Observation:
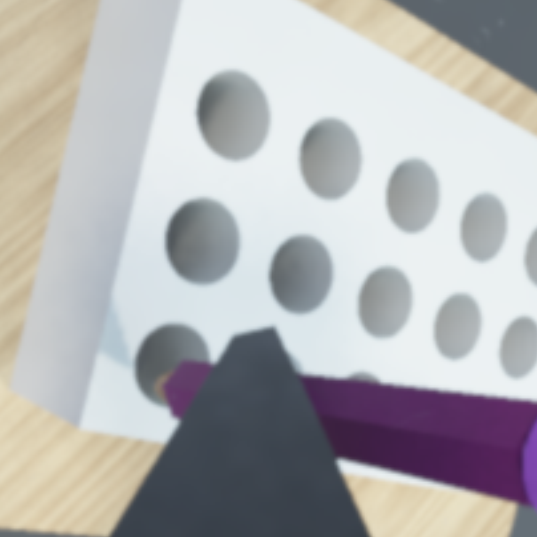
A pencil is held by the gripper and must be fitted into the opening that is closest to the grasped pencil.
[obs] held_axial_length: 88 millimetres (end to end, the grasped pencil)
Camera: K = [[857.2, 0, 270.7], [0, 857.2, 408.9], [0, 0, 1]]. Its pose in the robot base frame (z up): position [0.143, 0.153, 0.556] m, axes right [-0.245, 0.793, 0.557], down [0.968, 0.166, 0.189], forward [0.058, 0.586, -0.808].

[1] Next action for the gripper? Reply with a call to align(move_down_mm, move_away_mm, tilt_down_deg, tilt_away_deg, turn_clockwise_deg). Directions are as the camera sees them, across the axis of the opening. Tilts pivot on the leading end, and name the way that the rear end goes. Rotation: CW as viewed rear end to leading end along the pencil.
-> align(-4.1, 4.7, 4, 3, 0)

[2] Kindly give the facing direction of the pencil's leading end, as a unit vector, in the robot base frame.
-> [0.08, 0.05, -1.00]

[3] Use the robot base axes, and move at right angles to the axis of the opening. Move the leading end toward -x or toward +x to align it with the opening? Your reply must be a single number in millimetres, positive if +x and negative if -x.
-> -3.6

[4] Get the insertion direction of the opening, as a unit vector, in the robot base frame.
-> [0.00, 0.00, -1.00]
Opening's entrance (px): (173, 365)
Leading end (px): (154, 384)
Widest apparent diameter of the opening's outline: 86 px
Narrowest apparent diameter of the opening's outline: 76 px
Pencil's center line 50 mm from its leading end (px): (342, 419)
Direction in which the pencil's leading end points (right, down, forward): [-0.54, -0.10, 0.84]
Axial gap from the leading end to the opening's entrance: 4.5 mm
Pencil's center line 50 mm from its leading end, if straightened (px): (349, 457)
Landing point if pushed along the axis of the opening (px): (141, 380)
